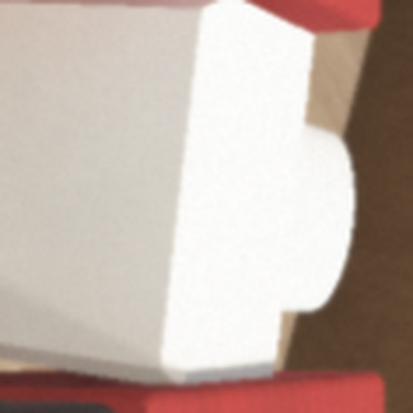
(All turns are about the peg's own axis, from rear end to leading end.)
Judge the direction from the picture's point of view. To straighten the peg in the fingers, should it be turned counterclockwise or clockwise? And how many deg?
counterclockwise, 8°
